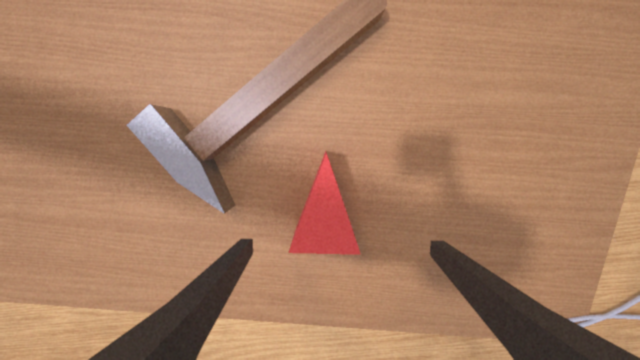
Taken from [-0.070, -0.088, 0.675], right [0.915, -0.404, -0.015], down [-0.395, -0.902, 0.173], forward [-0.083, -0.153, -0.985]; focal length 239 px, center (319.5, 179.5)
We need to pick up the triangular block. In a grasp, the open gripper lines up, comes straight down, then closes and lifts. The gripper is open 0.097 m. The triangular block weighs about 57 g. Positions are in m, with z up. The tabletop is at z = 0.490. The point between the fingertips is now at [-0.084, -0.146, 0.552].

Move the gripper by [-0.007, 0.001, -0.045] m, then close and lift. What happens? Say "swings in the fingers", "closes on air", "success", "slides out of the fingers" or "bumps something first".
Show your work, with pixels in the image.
Open fingertips: [261, 220] and [393, 221]
Their height above the table: 0.017 m
Way in: clear.
The fingers overlap it by 0.025 m from their tips.
Width at the pads: 0.040 m
Once gripped, the pads press on it about 20° from head-on.
Weight: about 57 g
Center of mass: [324, 211], 0.009 m horizontally from the middle of where it's gripped
The pads can hold that.
Answer: success

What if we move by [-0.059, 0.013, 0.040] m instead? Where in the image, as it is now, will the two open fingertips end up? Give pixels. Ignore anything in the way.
[76, 316] and [319, 319]

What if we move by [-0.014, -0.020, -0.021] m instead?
[256, 266] and [405, 268]

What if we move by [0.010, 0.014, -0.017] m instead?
[266, 206] and [426, 207]

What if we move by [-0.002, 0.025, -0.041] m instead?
[251, 190] and [389, 191]

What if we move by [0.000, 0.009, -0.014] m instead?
[253, 222] and [414, 224]

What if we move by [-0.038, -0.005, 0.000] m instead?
[196, 278] and [368, 280]

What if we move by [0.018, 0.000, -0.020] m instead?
[287, 220] and [443, 221]
